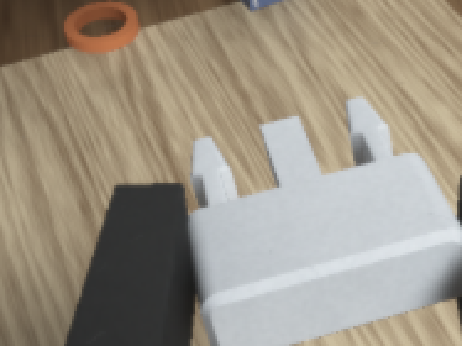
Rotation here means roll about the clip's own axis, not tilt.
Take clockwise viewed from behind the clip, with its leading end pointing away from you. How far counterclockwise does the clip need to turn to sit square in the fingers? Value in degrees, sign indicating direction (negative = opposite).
-9
